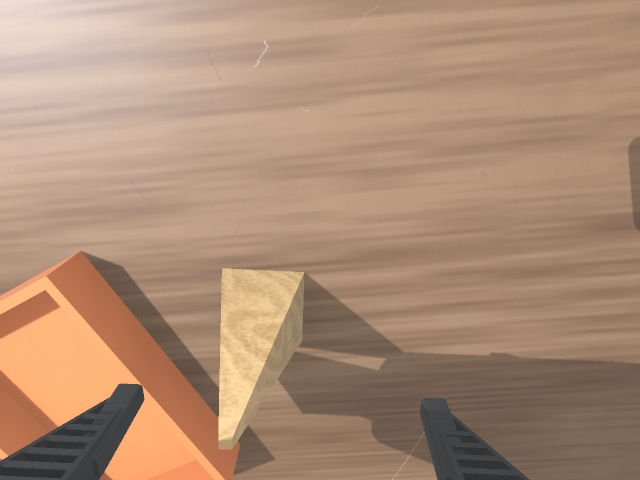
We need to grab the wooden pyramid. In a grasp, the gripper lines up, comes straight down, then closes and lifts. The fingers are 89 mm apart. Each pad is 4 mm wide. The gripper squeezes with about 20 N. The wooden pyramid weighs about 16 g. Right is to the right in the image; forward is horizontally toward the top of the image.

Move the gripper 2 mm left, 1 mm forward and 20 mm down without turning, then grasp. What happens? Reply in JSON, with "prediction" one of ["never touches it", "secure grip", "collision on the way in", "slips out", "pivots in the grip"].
{"prediction": "secure grip"}

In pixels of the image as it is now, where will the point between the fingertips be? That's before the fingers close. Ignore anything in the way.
[283, 356]

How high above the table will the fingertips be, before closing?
23 mm

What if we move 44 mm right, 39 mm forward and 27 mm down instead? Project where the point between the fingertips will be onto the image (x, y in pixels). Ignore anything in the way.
[414, 253]

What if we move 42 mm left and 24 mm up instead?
[116, 463]

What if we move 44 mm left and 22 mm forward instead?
[136, 340]

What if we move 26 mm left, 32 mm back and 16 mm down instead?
[223, 429]

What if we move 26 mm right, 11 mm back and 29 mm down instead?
[356, 366]

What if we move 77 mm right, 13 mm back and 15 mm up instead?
[539, 474]

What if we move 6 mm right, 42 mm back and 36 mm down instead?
[307, 412]

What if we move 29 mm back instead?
[286, 463]
